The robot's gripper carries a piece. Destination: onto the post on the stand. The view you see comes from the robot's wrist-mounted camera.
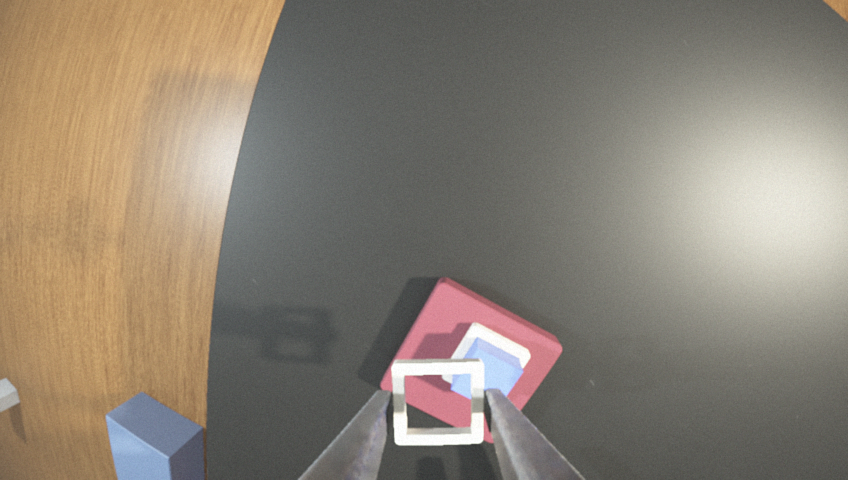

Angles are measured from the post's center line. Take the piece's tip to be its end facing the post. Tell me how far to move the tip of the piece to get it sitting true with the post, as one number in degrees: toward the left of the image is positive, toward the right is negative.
-5.1°

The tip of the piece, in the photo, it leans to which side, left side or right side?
left

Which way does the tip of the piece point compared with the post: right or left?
Left

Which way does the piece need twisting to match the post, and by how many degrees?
Clockwise, 30.2°

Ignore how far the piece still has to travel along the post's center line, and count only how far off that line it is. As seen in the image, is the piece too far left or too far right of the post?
Too far left

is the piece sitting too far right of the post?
no

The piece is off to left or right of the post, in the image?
Left

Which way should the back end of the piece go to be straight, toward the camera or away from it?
Away from the camera, by 8.7°.

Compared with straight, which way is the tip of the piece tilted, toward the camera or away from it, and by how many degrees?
Away from the camera, 8.7°

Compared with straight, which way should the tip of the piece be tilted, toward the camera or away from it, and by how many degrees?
Toward the camera, 8.7°

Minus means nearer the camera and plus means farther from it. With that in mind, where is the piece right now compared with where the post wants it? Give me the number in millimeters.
-8 mm

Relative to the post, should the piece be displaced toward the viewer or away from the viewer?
Away from the viewer
